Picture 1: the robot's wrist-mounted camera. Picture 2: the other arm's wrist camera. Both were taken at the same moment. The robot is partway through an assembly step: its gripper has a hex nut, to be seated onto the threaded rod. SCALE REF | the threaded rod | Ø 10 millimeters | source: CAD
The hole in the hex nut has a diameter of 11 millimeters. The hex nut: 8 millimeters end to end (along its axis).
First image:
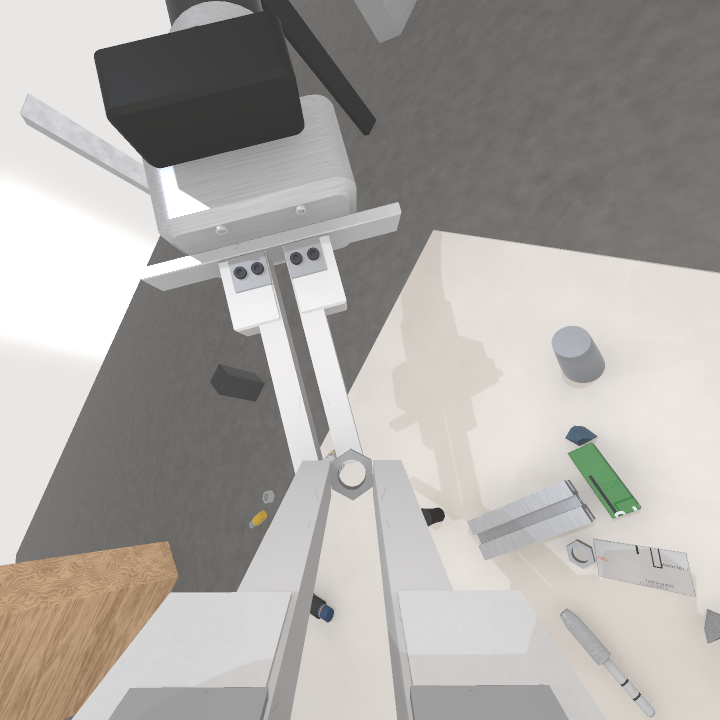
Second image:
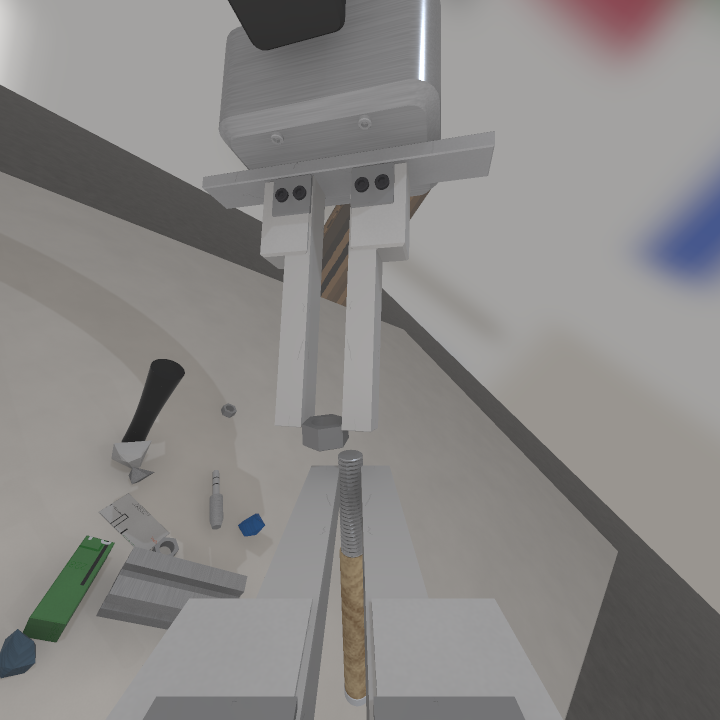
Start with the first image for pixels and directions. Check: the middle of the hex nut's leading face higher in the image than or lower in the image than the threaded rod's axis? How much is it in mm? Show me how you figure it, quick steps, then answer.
Leading end at (352, 472), threaded rod at (329, 469)
Gap along the axis ≈ 4.1 mm
Pushed straight on, it lands at (352, 470)
Its miss has a component of 1.5 px toward the bottom of the picture
Scale that way ≈ 2.51 px/mm
Offset = 1.5 / 2.51 = 0.6 mm
Answer: 0.6 mm lower
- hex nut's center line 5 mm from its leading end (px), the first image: (351, 473)
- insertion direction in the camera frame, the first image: [0.00, 0.23, 0.97]
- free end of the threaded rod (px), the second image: (350, 454)
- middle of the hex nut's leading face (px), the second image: (326, 442)
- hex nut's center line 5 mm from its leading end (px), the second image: (325, 429)
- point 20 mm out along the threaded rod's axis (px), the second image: (348, 404)
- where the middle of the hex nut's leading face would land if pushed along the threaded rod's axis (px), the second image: (326, 451)

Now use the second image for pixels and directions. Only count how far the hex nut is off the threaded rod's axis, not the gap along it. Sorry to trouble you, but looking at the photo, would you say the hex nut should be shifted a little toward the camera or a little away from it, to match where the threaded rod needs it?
toward

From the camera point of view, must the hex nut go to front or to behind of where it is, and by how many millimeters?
To front, 3.8 mm
